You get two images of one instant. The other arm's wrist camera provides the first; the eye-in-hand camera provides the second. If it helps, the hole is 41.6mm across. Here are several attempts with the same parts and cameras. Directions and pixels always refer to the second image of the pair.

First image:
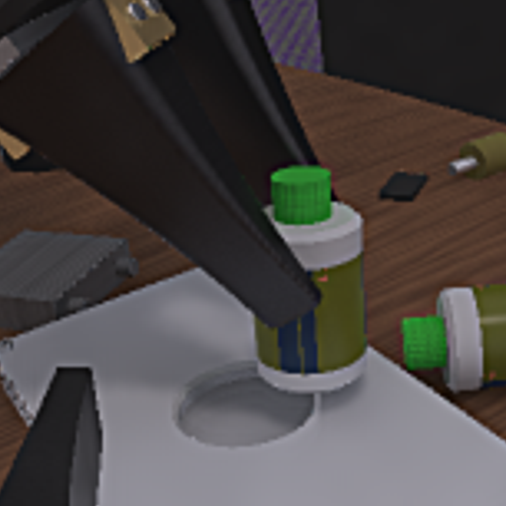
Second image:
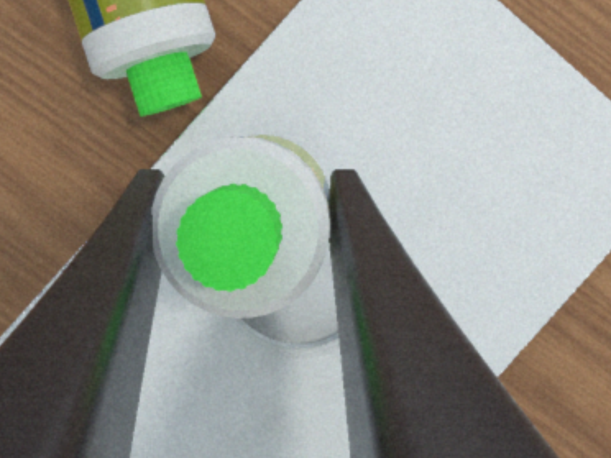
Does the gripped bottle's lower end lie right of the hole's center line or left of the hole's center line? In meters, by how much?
left, 0.0088 m

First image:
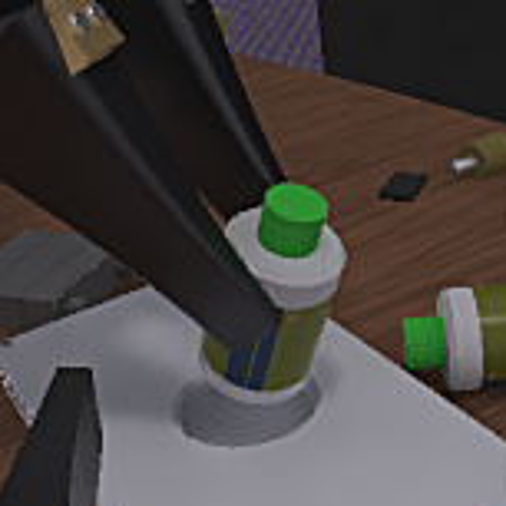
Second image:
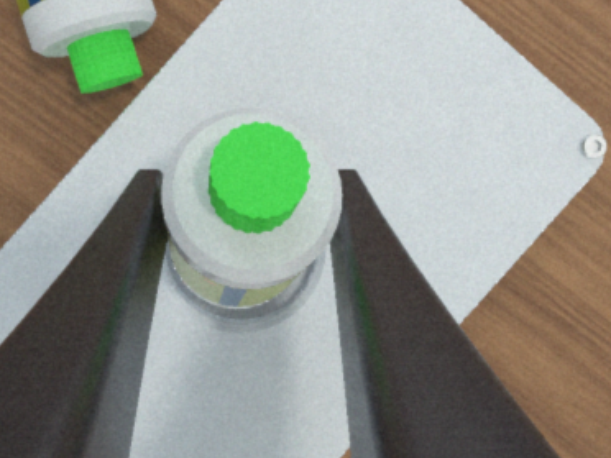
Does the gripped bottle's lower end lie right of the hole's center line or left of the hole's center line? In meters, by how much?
left, 0.0002 m

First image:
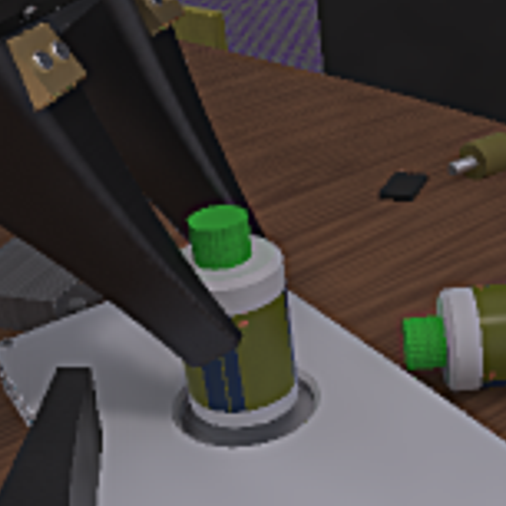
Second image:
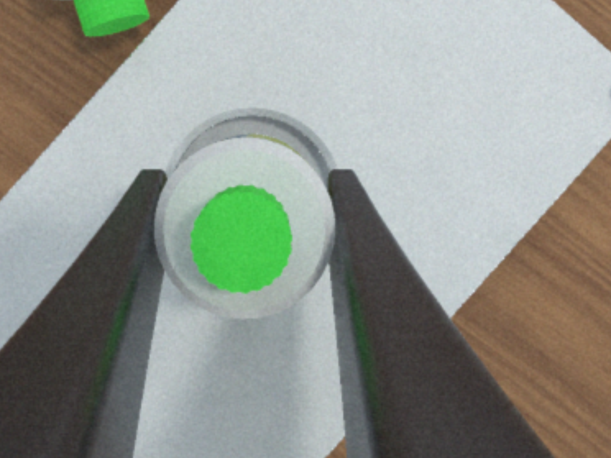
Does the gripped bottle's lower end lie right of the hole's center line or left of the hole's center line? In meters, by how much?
0.0000 m

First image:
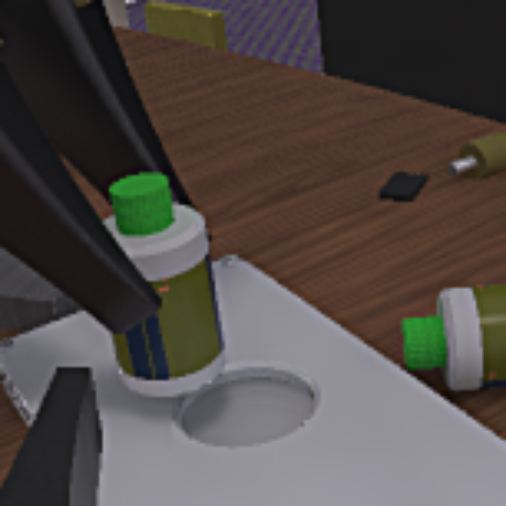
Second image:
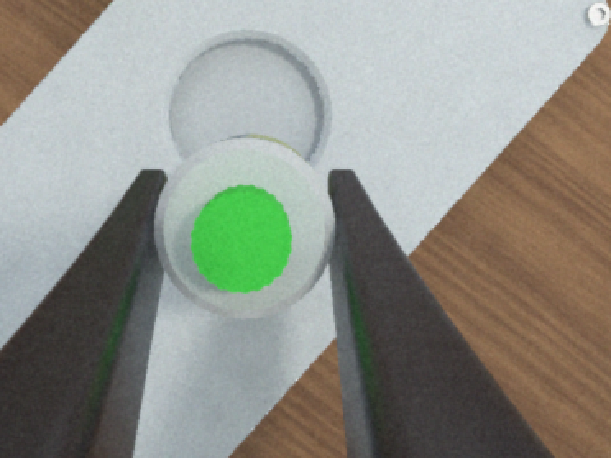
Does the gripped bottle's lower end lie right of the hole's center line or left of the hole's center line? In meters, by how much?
right, 0.0018 m
